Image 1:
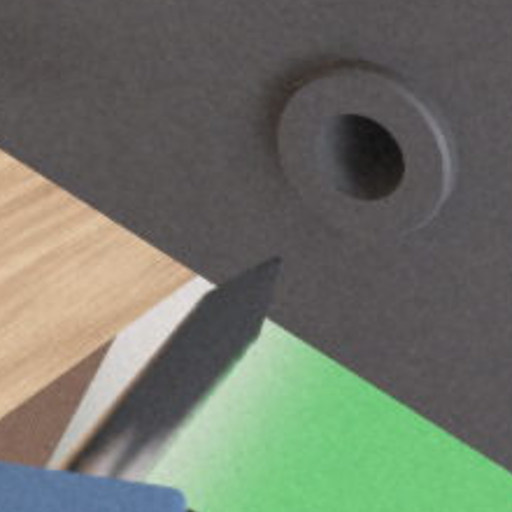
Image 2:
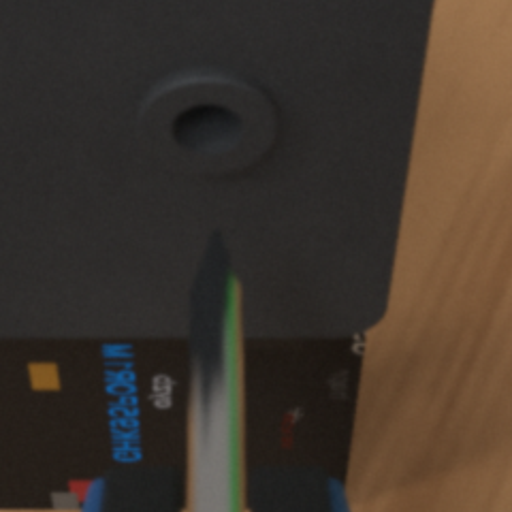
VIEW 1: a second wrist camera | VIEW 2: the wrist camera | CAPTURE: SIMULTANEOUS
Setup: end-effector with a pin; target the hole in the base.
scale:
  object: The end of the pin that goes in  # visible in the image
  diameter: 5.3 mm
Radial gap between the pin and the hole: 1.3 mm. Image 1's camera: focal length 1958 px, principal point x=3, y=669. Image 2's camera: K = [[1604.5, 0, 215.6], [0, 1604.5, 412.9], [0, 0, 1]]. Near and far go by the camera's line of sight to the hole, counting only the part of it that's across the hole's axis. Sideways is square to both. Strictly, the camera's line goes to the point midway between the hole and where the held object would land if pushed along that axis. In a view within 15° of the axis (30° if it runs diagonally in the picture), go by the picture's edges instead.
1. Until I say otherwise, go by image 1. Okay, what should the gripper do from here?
It's lined up and straight, so guide it straight in.
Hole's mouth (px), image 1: x=359, y=158
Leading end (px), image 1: x=277, y=260
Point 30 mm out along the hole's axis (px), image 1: x=179, y=374
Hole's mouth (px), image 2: x=207, y=130
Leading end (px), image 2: x=216, y=231
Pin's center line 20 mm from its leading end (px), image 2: x=216, y=395
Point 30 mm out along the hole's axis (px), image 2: x=207, y=362
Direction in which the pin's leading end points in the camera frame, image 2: [0.00, -0.84, 0.54]
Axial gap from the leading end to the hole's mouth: 13.9 mm
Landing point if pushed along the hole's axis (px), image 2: x=216, y=129
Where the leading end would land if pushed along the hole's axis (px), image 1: x=355, y=166
